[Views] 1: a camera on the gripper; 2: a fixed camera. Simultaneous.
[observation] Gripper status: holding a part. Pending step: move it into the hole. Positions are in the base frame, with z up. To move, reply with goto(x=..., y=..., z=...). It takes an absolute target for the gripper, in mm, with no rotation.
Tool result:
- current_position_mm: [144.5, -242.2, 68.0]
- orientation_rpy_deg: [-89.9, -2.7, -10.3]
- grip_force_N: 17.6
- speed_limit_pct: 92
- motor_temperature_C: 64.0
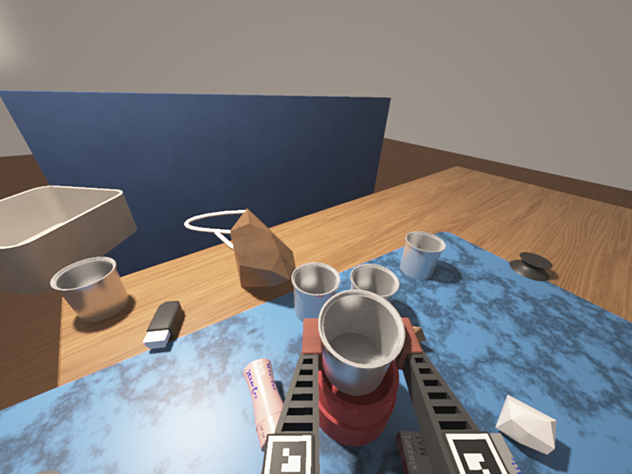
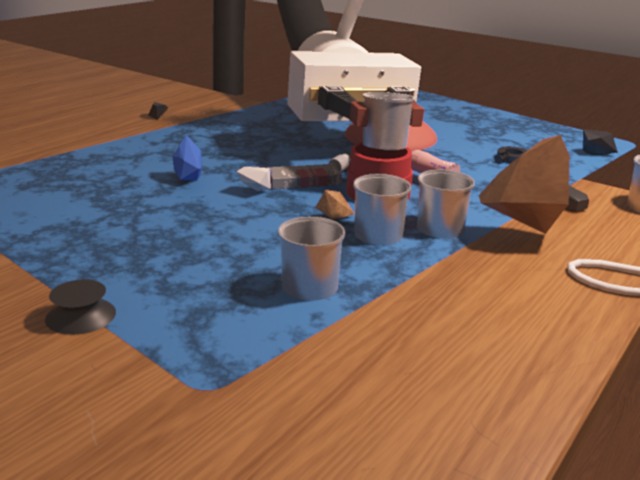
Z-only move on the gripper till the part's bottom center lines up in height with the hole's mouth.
goto(x=144.5, y=-242.2, z=63.5)
